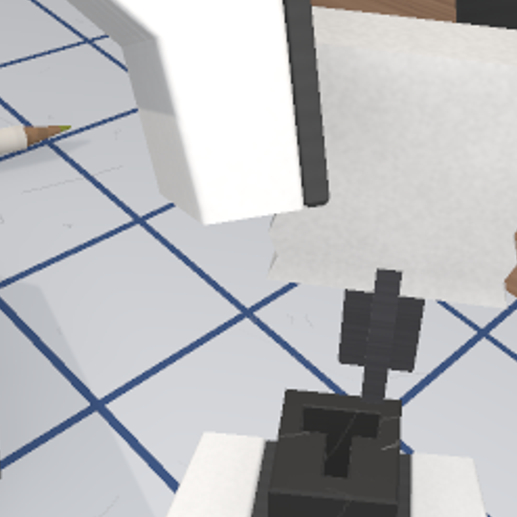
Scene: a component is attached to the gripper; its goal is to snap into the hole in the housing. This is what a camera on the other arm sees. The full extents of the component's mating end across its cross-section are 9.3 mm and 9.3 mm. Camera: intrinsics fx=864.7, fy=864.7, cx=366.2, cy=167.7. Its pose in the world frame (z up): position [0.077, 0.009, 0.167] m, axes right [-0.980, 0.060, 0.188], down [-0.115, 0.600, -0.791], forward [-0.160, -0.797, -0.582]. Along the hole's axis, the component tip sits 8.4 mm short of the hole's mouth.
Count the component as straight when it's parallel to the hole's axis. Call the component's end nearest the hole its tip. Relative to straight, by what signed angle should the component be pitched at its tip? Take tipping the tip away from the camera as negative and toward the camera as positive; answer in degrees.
-4°
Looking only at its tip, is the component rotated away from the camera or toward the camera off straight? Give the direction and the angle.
Toward the camera, 4°
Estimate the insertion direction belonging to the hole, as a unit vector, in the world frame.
[-0.11, 0.01, -0.99]
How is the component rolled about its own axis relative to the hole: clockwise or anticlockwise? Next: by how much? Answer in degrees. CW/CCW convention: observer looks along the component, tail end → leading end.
Clockwise, 2 degrees
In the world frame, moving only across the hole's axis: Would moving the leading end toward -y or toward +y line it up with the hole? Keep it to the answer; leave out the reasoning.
+y
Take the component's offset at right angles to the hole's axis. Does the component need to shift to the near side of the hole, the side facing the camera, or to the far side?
near
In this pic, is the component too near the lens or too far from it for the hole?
Too far
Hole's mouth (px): [339, 441]
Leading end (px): [374, 375]
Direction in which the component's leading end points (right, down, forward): [-0.09, 0.85, 0.52]
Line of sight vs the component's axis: 45 degrees
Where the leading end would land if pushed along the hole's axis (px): [368, 420]
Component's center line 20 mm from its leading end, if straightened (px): [390, 251]
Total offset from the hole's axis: 5.1 mm
